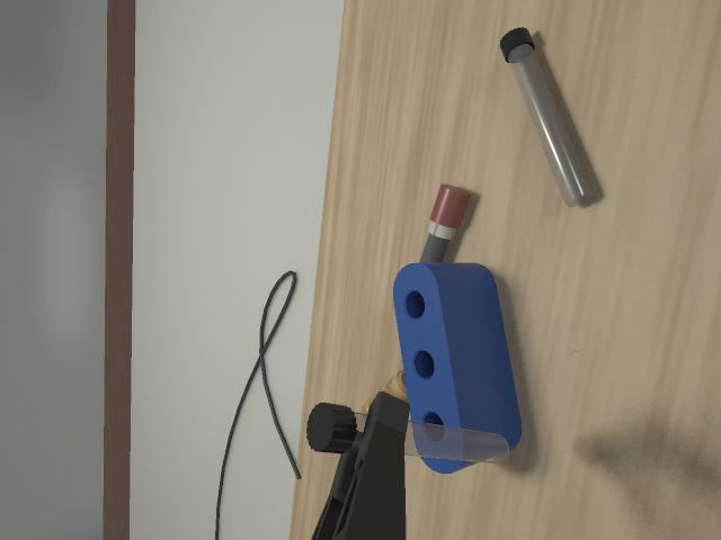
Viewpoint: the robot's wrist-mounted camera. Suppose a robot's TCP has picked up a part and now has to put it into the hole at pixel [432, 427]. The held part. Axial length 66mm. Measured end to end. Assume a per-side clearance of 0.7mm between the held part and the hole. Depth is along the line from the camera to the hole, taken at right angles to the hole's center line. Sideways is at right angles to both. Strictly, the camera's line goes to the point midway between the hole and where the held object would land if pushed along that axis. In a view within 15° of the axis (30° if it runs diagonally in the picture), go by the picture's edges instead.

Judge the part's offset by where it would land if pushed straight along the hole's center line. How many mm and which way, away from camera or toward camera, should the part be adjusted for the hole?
26.8 mm away from the camera.
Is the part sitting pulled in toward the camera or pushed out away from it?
Pulled in toward the camera, 26.8 mm.
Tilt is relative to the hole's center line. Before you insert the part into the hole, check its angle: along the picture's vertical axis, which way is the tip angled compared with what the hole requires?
Down
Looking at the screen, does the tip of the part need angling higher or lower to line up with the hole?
Higher
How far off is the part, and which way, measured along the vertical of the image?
12.5 mm toward the bottom
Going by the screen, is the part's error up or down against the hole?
The error is down on the screen.
